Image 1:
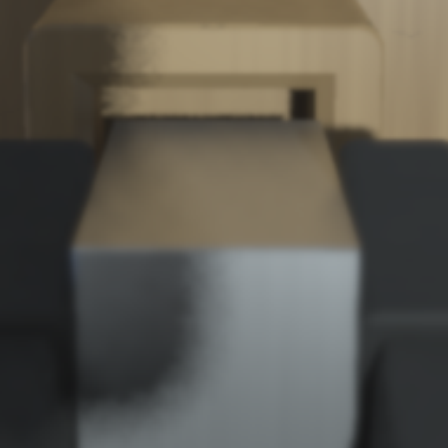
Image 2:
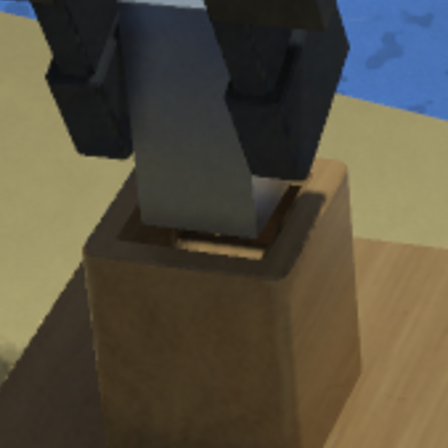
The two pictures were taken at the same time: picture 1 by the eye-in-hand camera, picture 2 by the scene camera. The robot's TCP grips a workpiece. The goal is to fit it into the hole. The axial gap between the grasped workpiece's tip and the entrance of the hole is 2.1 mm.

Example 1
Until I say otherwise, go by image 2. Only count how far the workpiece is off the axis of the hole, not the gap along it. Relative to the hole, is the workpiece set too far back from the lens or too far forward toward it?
Too far forward toward the lens, 1 mm.
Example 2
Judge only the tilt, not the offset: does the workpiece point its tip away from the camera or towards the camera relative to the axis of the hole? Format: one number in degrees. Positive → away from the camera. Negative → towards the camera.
0
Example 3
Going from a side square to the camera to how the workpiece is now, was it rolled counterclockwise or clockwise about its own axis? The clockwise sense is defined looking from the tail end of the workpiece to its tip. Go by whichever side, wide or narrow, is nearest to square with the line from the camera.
Clockwise
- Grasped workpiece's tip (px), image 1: (217, 218)
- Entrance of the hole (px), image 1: (204, 200)
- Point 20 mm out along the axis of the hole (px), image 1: (201, 272)
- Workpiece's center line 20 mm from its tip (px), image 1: (216, 293)
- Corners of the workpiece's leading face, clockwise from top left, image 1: (115, 119), (320, 119), (317, 314), (118, 314)
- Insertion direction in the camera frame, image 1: [0.00, -0.21, 0.98]
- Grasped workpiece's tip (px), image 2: (219, 199)
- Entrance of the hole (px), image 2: (215, 206)
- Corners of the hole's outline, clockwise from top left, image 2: (175, 161), (301, 177), (257, 252), (128, 235)
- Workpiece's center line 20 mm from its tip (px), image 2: (208, 81)
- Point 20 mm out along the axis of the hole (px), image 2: (204, 89)
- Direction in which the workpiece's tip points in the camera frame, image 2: [0.16, 0.81, 0.56]
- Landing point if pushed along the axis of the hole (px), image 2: (220, 210)
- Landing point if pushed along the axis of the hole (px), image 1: (217, 211)
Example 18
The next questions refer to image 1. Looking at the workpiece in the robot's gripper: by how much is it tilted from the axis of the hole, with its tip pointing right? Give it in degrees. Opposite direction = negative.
0
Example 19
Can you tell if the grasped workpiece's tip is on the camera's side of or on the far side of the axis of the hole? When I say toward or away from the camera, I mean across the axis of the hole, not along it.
Far side
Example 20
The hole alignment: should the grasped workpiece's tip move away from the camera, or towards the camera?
Towards
